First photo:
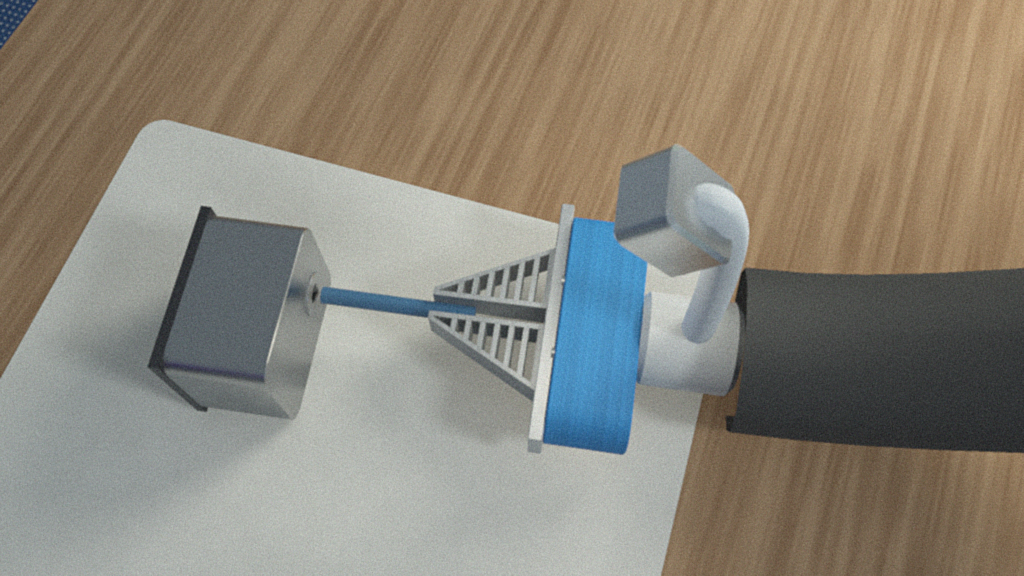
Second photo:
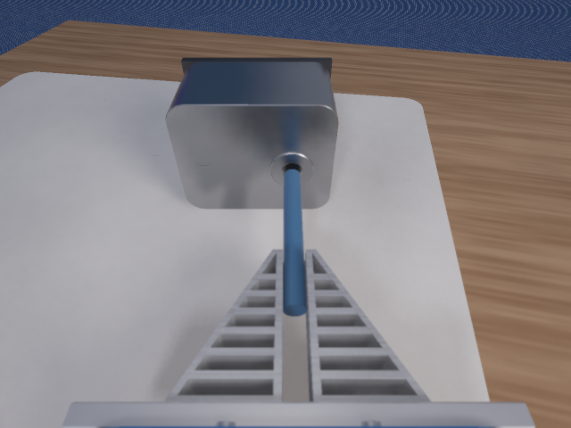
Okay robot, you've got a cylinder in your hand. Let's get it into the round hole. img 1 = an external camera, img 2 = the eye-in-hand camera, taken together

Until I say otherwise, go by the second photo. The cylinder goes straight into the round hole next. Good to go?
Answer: Yes. It's lined up and straight, so push it straight in.
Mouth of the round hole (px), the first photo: (315, 293)
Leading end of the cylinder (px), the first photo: (322, 294)
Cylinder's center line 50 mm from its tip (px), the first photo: (431, 309)
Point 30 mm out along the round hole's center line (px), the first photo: (380, 302)
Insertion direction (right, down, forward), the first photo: [-0.99, -0.13, 0.07]
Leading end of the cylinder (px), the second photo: (292, 176)
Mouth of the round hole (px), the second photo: (292, 171)
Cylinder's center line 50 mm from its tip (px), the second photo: (293, 263)
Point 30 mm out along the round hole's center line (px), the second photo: (292, 217)
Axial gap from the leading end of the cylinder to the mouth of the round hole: 4 mm
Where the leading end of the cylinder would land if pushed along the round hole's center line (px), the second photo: (291, 171)
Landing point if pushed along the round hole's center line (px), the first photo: (315, 293)
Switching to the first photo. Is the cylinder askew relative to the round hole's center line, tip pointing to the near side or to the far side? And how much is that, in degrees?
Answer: 0°
